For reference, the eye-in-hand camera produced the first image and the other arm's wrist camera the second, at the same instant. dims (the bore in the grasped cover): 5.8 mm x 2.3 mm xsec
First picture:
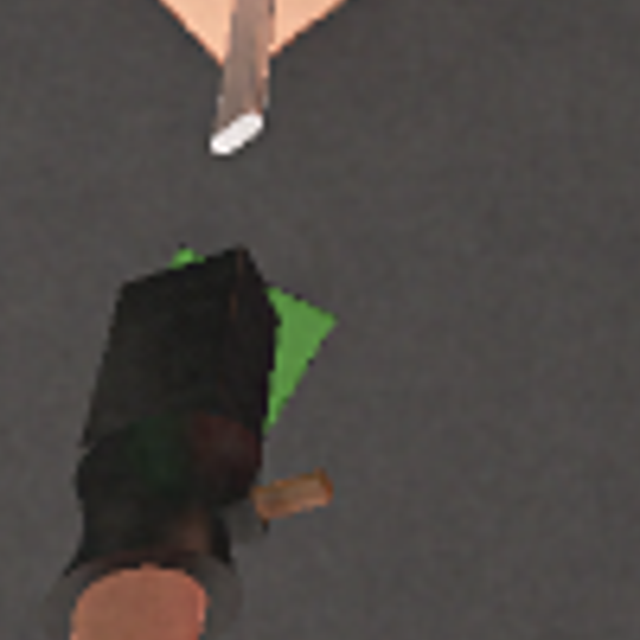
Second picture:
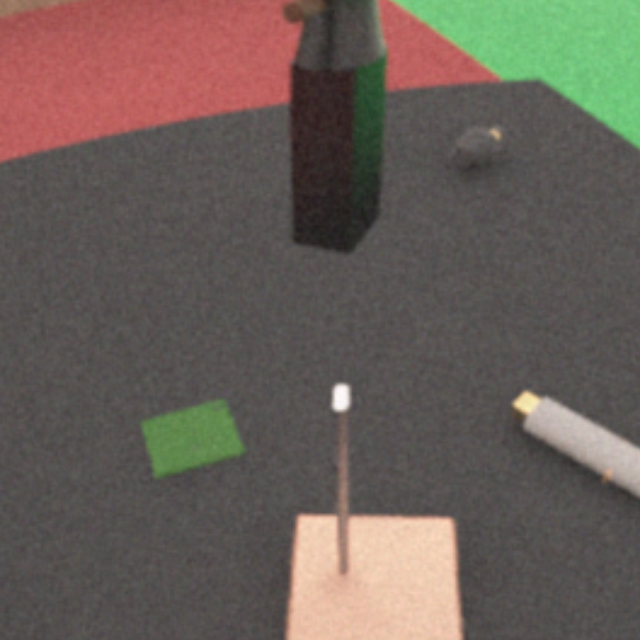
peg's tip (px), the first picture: (236, 134)
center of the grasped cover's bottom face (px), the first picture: (200, 302)
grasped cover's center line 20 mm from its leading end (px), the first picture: (173, 441)
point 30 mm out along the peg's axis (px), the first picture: (215, 298)
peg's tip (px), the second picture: (341, 397)
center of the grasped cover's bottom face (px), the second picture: (337, 229)
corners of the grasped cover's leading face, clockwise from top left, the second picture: (325, 206), (381, 216), (351, 256), (291, 244)
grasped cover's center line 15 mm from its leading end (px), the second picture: (339, 121)
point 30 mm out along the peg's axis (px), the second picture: (340, 222)
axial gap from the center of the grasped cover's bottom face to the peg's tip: 27.5 mm
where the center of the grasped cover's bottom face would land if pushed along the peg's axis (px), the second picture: (338, 386)
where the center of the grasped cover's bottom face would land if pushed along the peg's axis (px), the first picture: (221, 151)
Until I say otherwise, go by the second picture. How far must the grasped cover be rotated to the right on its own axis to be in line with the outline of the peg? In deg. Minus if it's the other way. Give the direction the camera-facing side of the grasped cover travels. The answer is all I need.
18
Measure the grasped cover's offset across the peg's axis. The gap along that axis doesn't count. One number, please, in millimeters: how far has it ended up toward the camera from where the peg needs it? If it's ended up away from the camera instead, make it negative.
-2.3 mm
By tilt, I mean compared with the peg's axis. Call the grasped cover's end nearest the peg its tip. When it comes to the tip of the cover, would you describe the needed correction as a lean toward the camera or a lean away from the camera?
Away
